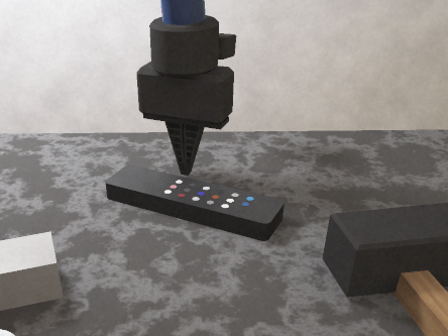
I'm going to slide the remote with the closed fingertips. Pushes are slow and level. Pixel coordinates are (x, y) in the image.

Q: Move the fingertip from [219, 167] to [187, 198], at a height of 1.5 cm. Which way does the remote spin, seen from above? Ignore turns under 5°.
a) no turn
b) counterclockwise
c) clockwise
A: a
